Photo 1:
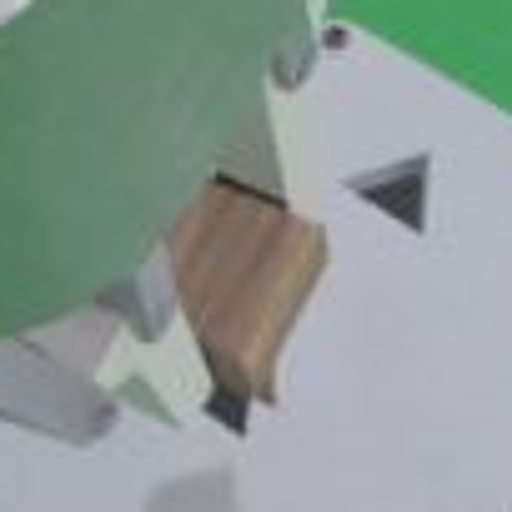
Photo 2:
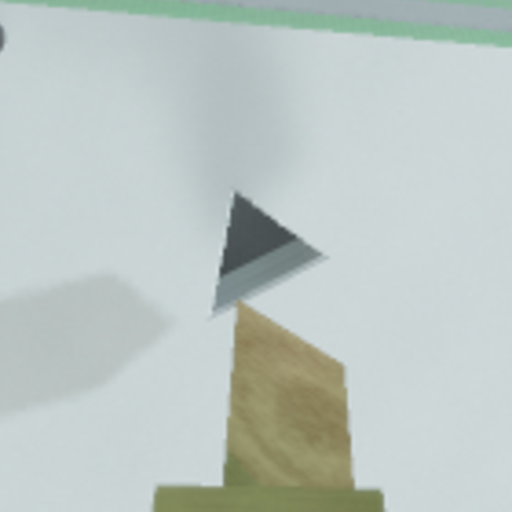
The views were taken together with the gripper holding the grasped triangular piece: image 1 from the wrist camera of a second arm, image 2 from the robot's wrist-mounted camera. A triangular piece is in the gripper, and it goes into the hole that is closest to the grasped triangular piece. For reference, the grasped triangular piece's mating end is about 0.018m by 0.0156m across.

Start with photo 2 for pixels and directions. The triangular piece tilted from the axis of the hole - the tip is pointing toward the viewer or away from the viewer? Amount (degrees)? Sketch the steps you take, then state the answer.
Tip at [272, 357]
20 mm back along its center line: [269, 476]
If it were straight, that would be at [306, 482]
The difference has a component of 17.3 px toward the viewer
At about 7.43 px/mm, that's 17.3 / 7.43 = 2.3 mm
Its back end leans asin(2.3 / 20) = 7° that way, so its tip points away from the viewer
Answer: away, 7°
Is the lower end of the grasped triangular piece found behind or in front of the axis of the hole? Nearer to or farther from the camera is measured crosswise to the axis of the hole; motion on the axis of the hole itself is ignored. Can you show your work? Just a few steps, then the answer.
Photo 2: tip at [272, 357], hole at [257, 255]
Photo 1: tip at [245, 364], hole at [219, 386]
Let g be the gap along the axis, d the offset away from photo 2's camera, and s the offset to the right in photo 2
s ≈ -2.1 mm
In photo 2 it looks 12.4 mm out along the axis: 0.6 g + 0.8 d + 0.01 s = 12.4
In photo 1 it looks 4.1 mm across the axis (right is positive): 0.99 d + 0.13 s = 4.1
Solving: g = 14.8 mm, d = 4.4 mm
Answer: behind
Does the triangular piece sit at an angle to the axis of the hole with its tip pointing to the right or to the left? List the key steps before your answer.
Tip at [272, 357]
20 mm back along its center line: [269, 476]
If it were straight, that would be at [306, 482]
The difference has a component of 34.3 px to the left
At about 8.47 px/mm, that's 34.3 / 8.47 = 4.0 mm
Its back end leans asin(4.0 / 20) = 12° that way, so its tip points to the right
Answer: right
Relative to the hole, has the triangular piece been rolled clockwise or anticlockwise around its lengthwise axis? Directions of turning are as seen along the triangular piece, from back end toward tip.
anticlockwise
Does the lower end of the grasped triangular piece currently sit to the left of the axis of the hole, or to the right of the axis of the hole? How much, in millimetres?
left, 2.1 mm
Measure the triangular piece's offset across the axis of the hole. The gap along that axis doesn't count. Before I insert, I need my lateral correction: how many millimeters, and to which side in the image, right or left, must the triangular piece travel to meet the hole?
2.1 mm, right
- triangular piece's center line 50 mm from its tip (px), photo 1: [210, 262]
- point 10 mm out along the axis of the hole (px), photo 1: [222, 361]
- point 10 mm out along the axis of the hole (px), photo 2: [270, 299]
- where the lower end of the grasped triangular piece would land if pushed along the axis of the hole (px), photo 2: [252, 285]
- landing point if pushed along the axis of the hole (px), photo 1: [241, 401]
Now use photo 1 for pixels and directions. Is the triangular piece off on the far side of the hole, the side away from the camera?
No
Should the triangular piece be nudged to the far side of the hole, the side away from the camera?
Yes
